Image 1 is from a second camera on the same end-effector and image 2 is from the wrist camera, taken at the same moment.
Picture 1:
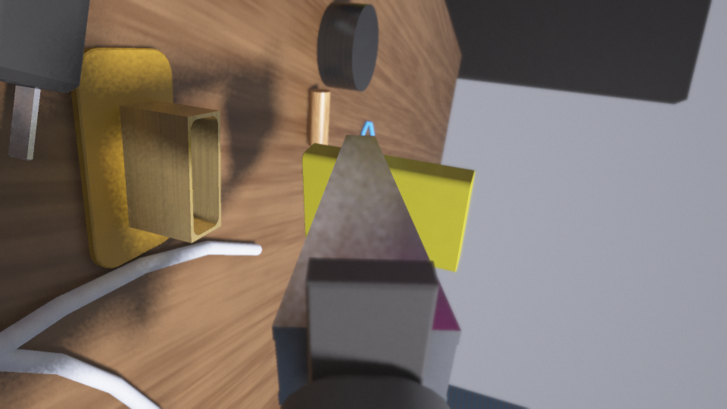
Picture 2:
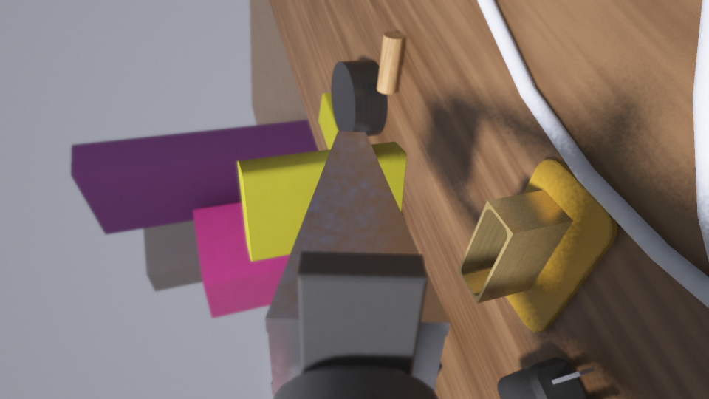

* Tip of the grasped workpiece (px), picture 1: (310, 191)
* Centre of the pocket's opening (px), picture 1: (205, 176)
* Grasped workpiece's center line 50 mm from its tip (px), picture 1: (432, 216)
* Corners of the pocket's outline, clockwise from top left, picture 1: (190, 120), (217, 114), (219, 223), (193, 238)
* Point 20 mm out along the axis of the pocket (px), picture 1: (256, 187)
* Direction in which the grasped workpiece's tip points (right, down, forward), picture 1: [-0.95, -0.19, 0.26]
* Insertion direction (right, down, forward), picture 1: [-0.94, -0.19, 0.27]
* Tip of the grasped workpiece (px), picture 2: (396, 189)
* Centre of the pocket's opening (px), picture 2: (482, 254)
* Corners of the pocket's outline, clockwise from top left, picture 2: (488, 205), (509, 233), (476, 299), (459, 271)
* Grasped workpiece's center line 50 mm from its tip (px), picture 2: (277, 207)
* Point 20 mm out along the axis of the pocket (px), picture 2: (437, 264)
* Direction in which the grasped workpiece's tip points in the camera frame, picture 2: [0.95, -0.15, 0.29]
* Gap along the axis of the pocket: 25 mm
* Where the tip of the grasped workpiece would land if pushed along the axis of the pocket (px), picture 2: (448, 180)
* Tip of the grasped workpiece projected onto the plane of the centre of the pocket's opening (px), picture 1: (255, 180)
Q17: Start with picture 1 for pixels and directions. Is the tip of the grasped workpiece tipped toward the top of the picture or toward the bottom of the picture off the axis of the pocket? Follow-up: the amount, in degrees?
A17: 0 deg
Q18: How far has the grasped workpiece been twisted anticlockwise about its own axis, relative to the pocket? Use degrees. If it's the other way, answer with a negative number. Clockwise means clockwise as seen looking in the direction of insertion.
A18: 12
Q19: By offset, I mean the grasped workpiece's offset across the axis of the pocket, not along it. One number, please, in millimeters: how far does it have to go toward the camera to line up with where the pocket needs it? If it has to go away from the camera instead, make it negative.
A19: +35 mm
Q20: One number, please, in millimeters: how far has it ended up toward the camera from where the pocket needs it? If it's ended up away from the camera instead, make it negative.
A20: -35 mm
